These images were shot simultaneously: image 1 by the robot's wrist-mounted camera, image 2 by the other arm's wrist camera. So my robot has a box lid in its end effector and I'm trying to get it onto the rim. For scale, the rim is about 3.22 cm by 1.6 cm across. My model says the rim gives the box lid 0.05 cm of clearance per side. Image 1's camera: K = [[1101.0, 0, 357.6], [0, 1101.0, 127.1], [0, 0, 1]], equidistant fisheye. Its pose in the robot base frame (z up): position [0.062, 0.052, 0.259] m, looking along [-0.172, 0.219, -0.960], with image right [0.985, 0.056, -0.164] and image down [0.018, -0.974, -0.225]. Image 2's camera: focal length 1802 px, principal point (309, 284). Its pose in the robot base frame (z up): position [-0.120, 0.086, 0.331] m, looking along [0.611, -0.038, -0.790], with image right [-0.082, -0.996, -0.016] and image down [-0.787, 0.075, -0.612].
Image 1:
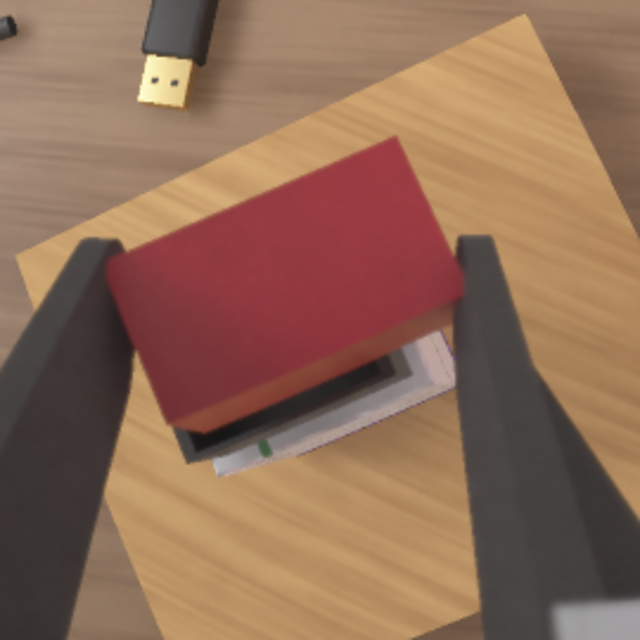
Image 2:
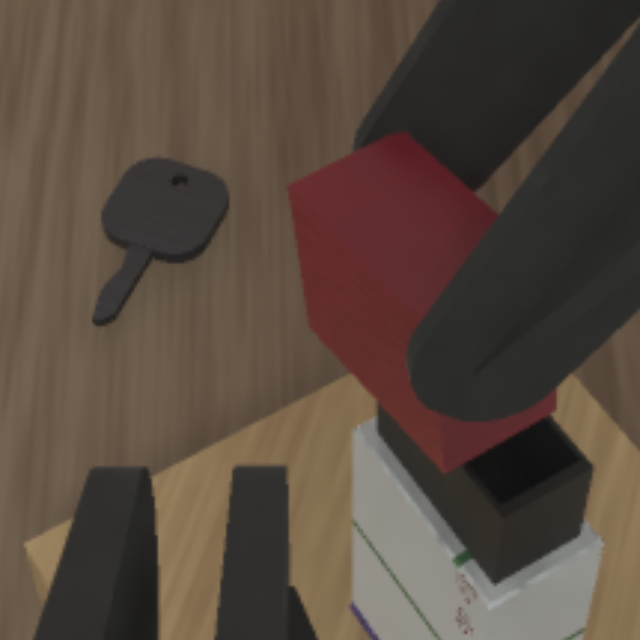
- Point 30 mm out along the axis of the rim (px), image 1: (201, 364)
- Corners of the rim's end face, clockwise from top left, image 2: (378, 359), (465, 313), (594, 466), (503, 518)
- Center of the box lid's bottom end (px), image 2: (429, 369)

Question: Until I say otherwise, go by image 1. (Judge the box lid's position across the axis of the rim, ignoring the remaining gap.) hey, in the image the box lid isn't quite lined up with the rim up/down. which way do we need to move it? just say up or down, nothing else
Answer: down

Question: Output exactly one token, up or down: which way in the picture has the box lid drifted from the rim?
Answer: up
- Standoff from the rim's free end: 5 mm

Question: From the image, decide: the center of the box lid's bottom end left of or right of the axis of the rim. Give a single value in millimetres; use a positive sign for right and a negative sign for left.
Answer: 6
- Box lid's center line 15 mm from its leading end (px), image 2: (422, 295)

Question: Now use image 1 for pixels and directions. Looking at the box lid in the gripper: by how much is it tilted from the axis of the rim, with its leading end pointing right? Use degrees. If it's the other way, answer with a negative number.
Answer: -9

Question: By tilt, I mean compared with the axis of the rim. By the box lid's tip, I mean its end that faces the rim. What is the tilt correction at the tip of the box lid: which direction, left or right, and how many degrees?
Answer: Right, 9°
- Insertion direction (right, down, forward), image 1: [0.16, 0.23, 0.96]
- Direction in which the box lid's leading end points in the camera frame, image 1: [0.01, 0.30, 0.95]
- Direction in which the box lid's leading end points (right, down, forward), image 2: [0.11, 0.72, 0.69]

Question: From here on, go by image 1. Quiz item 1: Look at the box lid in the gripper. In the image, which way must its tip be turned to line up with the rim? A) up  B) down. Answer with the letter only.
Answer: A
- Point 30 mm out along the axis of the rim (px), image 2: (497, 286)
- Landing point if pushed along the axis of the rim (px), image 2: (428, 387)
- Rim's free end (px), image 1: (267, 368)
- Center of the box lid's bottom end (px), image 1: (299, 313)
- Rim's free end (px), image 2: (483, 412)

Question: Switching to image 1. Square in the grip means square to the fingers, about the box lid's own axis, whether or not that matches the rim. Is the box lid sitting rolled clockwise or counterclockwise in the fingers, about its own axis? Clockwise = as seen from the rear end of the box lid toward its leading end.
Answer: Counterclockwise
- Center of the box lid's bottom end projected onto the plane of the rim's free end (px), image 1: (306, 315)
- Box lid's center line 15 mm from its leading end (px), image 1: (291, 297)
